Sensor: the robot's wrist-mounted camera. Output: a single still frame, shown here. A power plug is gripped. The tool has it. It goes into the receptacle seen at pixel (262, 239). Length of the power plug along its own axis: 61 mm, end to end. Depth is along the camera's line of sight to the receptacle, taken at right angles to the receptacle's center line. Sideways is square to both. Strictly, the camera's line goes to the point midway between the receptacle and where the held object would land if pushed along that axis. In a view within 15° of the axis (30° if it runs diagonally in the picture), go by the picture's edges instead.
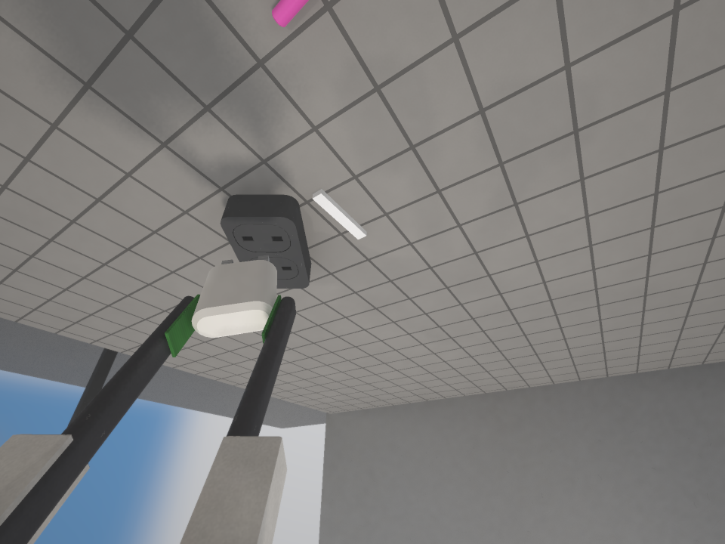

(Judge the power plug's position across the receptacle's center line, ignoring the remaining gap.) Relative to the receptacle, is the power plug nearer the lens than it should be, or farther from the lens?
Nearer
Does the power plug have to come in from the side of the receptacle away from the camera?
No
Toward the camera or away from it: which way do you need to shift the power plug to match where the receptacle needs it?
Away
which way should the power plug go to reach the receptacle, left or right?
right
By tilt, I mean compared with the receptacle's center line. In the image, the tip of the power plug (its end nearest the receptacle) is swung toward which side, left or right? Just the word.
left
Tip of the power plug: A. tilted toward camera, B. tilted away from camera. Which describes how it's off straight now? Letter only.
B
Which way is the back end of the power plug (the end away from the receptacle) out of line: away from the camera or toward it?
Toward it
